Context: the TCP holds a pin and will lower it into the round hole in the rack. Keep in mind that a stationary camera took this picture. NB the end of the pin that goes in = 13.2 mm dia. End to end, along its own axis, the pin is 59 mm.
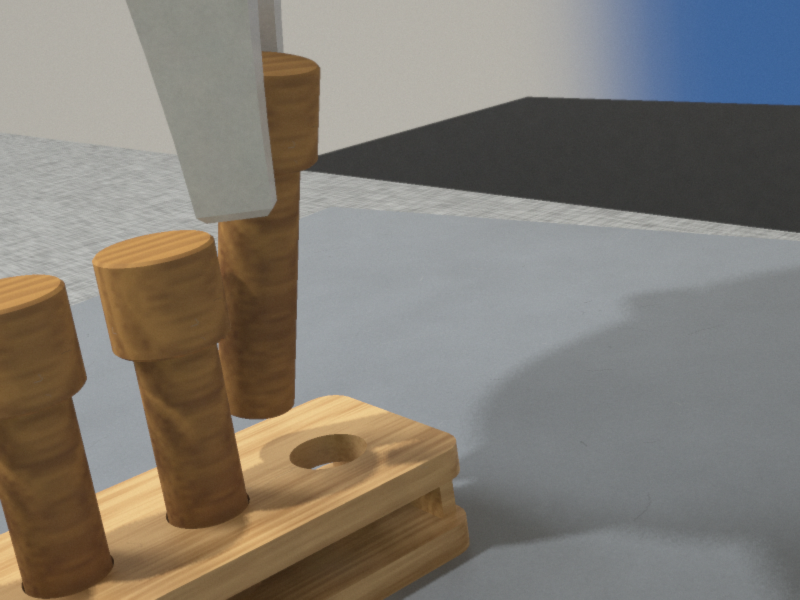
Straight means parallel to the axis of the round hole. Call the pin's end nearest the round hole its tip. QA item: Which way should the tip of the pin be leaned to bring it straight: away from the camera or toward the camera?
The tip should be leaned 7° toward the camera.
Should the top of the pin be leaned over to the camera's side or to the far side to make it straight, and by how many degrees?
To the far side, 7 degrees.
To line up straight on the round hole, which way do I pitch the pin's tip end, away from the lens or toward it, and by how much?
Toward the lens, 7°
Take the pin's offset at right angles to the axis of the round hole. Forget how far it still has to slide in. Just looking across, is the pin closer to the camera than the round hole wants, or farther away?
farther away
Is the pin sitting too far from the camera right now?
Yes
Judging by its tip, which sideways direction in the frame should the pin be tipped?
Right
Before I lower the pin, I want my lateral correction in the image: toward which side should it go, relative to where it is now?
The right.
